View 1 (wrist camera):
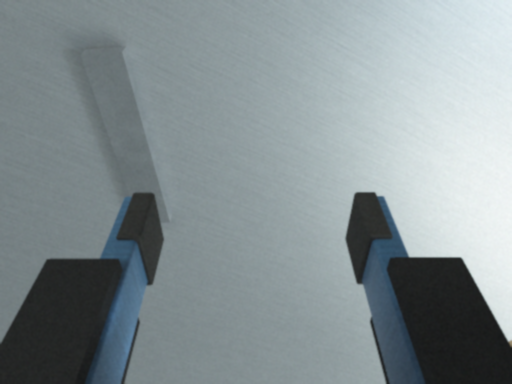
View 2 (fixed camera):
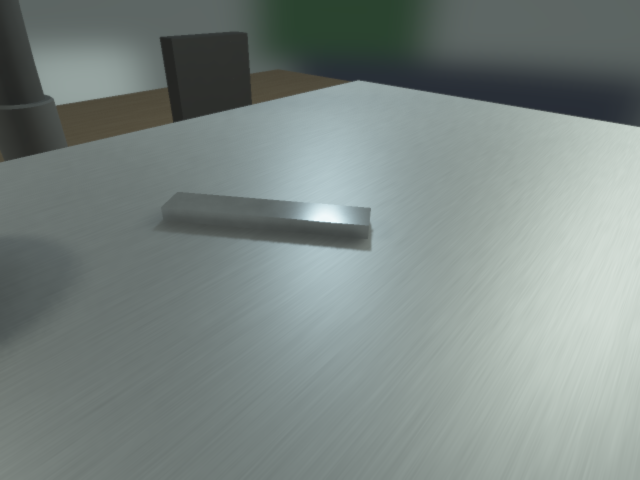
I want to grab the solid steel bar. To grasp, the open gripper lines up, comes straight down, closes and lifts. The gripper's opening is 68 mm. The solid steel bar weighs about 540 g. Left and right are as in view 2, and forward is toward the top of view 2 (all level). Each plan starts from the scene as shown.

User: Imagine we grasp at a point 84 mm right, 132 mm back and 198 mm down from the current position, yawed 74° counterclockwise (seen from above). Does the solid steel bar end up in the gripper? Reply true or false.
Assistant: false

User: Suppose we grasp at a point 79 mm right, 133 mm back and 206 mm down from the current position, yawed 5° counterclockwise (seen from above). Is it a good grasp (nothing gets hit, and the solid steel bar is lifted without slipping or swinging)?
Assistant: No

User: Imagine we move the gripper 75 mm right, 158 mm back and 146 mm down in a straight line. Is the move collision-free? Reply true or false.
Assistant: true

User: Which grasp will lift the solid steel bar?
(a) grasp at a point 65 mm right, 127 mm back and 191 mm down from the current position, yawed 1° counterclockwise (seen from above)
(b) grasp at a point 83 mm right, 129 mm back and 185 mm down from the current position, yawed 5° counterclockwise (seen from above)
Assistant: (a)

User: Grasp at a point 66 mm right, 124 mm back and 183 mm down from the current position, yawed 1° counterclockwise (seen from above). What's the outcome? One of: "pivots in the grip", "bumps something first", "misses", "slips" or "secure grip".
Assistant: misses
